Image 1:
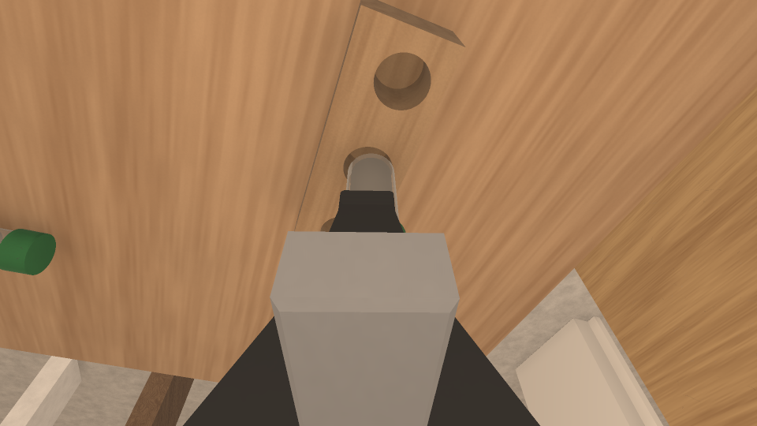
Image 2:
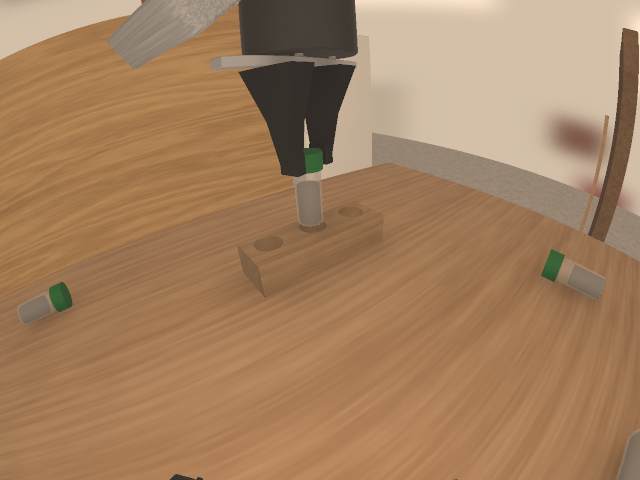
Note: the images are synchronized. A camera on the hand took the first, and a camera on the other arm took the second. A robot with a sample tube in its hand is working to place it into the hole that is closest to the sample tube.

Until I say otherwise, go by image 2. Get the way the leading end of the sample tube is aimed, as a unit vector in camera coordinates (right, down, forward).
[0.06, 0.86, 0.50]
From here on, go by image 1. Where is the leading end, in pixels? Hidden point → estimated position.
(371, 172)
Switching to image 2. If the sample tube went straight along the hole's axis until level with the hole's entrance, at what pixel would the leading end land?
(311, 225)
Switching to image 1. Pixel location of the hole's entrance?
(367, 169)
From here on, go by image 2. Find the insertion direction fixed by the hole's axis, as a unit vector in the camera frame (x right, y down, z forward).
[0.06, 0.86, 0.50]
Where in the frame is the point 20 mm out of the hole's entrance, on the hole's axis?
(311, 201)
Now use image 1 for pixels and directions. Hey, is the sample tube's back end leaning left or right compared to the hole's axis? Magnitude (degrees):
0.0 degrees
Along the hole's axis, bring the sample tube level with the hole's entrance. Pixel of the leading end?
(371, 168)
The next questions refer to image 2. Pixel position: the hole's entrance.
(313, 226)
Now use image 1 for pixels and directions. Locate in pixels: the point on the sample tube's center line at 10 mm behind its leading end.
(371, 186)
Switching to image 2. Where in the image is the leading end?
(310, 221)
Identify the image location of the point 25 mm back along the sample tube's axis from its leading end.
(308, 190)
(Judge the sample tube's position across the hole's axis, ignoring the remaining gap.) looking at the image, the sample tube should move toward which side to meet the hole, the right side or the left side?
the right side
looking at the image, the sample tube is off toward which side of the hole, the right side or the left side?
the left side
